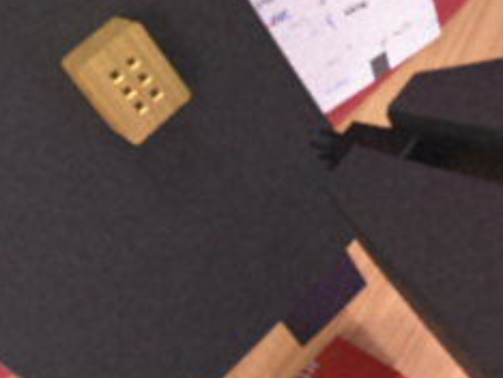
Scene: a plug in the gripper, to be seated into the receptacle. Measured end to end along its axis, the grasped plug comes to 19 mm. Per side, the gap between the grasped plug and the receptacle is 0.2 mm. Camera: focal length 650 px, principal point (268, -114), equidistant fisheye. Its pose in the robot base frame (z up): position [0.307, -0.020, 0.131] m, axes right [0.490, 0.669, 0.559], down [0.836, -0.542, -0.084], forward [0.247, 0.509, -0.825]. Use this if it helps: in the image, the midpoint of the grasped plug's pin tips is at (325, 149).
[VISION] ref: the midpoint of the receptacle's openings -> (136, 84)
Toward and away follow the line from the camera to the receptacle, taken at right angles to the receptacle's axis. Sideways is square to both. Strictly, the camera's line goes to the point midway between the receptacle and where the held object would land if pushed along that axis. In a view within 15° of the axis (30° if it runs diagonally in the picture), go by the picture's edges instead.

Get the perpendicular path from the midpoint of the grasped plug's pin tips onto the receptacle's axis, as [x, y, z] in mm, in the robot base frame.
[-26.5, -15.2, 0.0]
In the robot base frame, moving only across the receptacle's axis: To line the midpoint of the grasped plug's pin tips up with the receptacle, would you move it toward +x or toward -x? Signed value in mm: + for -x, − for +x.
27
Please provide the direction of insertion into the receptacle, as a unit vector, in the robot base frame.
[0.00, 0.00, -1.00]
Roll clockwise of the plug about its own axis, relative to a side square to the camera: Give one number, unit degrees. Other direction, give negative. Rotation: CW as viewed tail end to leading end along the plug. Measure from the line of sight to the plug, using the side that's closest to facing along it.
31
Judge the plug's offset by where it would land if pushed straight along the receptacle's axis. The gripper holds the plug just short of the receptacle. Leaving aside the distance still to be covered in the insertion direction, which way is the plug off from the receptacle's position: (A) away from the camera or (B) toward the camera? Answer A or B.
A
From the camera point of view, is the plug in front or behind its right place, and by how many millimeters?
Behind, 31 mm
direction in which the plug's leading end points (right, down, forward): [-0.55, 0.15, 0.82]
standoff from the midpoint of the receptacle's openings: 1 mm
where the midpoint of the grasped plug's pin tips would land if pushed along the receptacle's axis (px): (319, 147)
